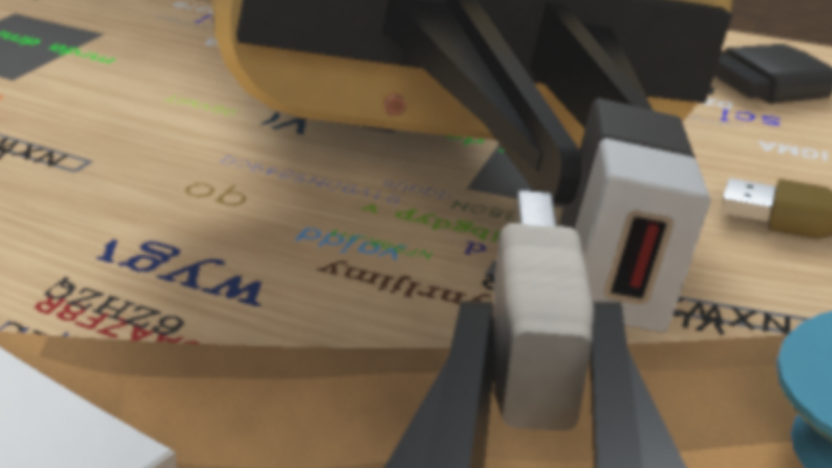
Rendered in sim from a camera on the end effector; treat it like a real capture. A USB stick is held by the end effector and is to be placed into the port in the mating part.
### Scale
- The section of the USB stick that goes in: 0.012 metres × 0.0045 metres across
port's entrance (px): (638, 258)
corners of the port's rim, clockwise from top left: (633, 215), (667, 222), (643, 299), (609, 293)
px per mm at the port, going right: 7.4
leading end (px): (529, 232)
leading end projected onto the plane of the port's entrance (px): (529, 231)

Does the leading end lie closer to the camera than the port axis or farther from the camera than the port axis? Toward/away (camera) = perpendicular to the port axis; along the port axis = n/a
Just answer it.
closer

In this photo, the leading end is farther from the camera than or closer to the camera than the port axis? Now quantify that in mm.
closer, 5.9 mm

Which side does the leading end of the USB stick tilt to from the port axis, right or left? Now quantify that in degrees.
left, 2°

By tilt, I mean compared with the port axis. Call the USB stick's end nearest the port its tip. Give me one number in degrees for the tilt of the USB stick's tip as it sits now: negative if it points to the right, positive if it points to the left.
+2°

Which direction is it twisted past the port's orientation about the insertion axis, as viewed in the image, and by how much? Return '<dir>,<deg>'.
counterclockwise,7

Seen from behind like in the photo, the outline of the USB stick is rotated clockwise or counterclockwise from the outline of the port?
counterclockwise

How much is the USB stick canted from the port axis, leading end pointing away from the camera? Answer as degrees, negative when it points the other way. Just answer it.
-1

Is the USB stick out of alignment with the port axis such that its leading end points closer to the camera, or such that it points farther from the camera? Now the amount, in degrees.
closer, 1°
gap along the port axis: 0.3 mm

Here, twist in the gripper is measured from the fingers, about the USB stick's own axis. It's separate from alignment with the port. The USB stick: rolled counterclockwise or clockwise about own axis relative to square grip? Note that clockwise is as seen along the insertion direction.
clockwise
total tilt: 2°
